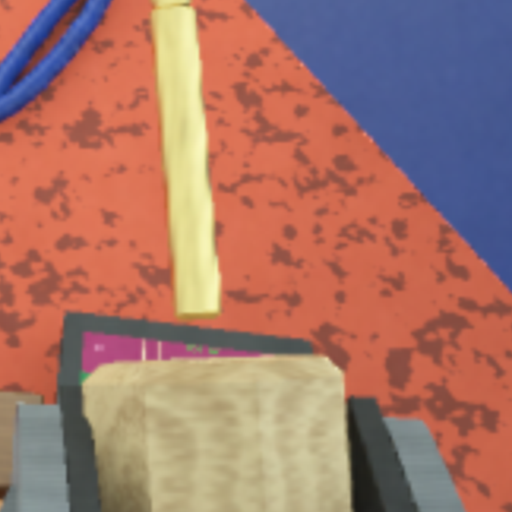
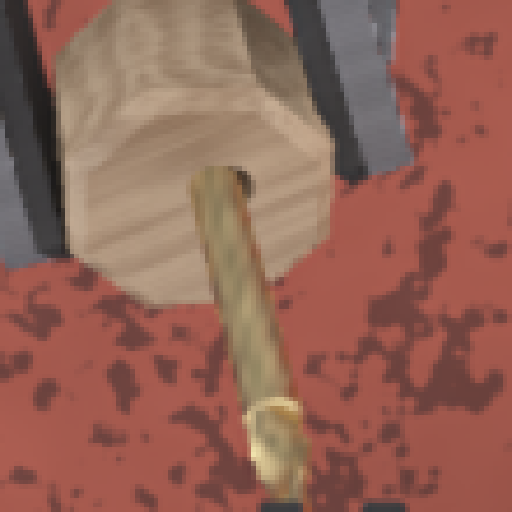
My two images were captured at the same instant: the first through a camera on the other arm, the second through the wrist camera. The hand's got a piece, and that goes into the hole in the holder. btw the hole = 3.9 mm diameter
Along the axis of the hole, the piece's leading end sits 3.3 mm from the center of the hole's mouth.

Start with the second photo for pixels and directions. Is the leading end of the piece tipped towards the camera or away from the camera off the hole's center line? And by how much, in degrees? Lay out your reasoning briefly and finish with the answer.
Leading end at [213, 183]
20 mm back along its center line: [261, 371]
If it were straight, that would be at [254, 359]
The difference has a component of 13.6 px away from the camera
At about 12.18 px/mm, that's 13.6 / 12.18 = 1.1 mm
Its rear end leans asin(1.1 / 20) = 3° that way, so its leading end points towards the camera
Answer: towards, 3°
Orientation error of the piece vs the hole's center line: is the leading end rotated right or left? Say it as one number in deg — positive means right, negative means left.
-1
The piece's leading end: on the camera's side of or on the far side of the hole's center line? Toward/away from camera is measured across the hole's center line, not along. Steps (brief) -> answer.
The second photo: leading end at [213, 183], hole at [227, 189]
The first photo: leading end at [198, 318], hole at [186, 362]
Let g be the gap along the axis, d the offset away from the second photo's camera, and s the offset to the right in the second photo
s ≈ -0.9 mm
In the second photo it looks -0.6 mm out along the axis: 0.58 g + 0.82 d = -0.6
In the first photo it looks 3.2 mm out along the axis: 1.0 g + 0.03 d = 3.2
Solving: g = 3.3 mm, d = -3.1 mm
Answer: camera's side
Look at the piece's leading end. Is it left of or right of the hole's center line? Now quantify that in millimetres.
left, 0.9 mm
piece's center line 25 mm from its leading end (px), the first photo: [171, 6]
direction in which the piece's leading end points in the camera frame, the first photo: [0.05, 0.97, -0.22]
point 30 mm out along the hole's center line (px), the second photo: [293, 463]
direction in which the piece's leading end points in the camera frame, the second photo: [-0.06, -0.56, 0.82]
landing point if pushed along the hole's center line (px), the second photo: [207, 157]
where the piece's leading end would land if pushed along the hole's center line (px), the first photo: [201, 362]
